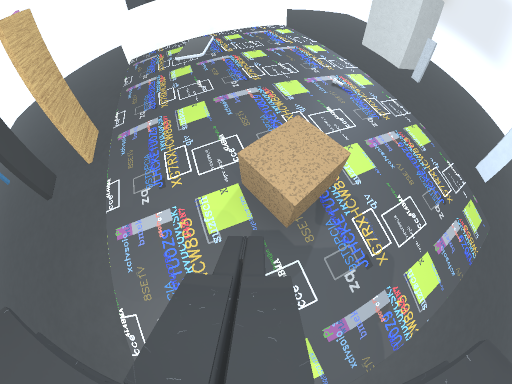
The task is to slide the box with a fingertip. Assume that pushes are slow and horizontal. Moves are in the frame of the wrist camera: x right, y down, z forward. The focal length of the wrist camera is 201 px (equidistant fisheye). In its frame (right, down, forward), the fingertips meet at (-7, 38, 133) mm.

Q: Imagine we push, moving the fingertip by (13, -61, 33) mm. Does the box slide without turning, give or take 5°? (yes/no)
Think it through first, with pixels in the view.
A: The push goes from (245, 247) to (263, 164).
In the view, it goes mostly up.
The center of mass is at (293, 168). Projected to the push's height, it's at (296, 157).
The push's line passes left of the center of mass.
Pushing up, left of the center of mass, turns it clockwise.
Answer: no

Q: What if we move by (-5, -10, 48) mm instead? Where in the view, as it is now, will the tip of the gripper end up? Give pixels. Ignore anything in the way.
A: (243, 222)

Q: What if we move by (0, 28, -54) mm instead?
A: (241, 331)

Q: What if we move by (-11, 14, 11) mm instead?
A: (231, 261)

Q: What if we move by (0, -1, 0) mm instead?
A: (245, 247)
